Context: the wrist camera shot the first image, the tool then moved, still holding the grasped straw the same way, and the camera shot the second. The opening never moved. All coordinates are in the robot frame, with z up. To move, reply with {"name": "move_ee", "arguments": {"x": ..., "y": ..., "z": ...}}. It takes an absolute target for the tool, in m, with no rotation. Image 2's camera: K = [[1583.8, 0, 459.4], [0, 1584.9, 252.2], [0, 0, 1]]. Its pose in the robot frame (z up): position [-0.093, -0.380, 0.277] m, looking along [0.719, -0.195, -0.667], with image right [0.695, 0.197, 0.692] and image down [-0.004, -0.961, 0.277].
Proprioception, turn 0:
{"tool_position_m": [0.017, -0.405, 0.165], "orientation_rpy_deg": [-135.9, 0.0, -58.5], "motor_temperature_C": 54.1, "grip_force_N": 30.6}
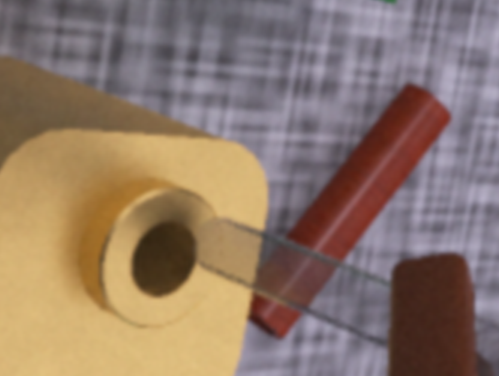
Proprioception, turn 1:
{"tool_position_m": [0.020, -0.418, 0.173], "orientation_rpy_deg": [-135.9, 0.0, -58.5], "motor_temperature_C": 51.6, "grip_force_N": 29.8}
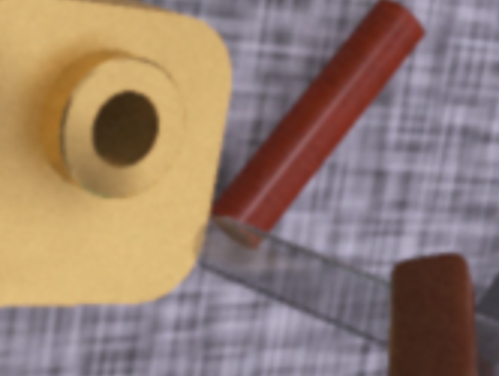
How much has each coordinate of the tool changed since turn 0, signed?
[0.003, -0.013, 0.008]

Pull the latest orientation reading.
[-135.9, 0.0, -58.5]

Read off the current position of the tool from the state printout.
[0.020, -0.418, 0.173]

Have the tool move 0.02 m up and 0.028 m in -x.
{"name": "move_ee", "arguments": {"x": -0.008, "y": -0.418, "z": 0.193}}
